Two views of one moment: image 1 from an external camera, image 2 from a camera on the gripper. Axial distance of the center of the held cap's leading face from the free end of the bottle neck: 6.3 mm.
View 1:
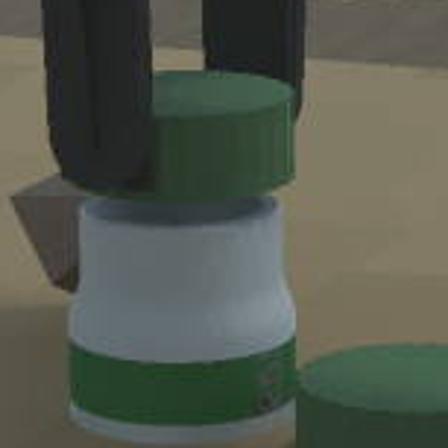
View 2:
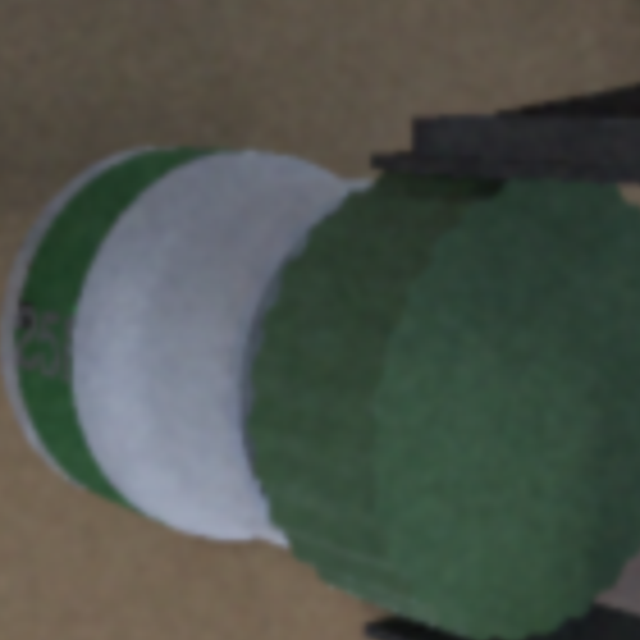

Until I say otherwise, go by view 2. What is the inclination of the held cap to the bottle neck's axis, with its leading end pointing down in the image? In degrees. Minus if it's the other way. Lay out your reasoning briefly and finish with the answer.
Leading end at (425, 385)
10 mm back along its center line: (491, 398)
If it were straight, that would be at (491, 398)
The difference has a component of 0.2 px up in the image
At about 9.5 px/mm, that's 0.2 / 9.5 = 0.0 mm
Its tail end leans asin(0.0 / 10) = 0° that way
Final answer: 0
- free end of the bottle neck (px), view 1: (180, 204)
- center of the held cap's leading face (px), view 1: (181, 175)
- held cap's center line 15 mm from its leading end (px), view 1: (180, 107)
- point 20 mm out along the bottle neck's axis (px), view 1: (179, 113)
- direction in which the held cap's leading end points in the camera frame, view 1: [0.01, 0.99, 0.15]
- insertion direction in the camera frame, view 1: [0.01, 0.99, 0.15]
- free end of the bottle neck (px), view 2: (387, 376)
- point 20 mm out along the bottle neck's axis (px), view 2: (518, 403)
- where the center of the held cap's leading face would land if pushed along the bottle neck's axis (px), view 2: (386, 377)
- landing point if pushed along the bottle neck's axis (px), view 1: (181, 204)
